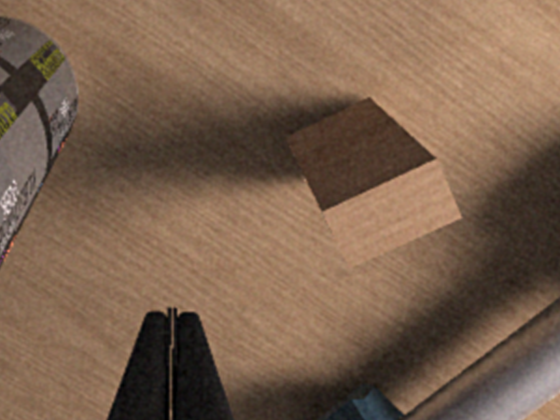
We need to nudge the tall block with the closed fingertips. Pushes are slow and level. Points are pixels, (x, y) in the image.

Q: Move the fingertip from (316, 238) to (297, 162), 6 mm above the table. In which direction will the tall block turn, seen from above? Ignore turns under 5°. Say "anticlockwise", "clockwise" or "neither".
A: clockwise
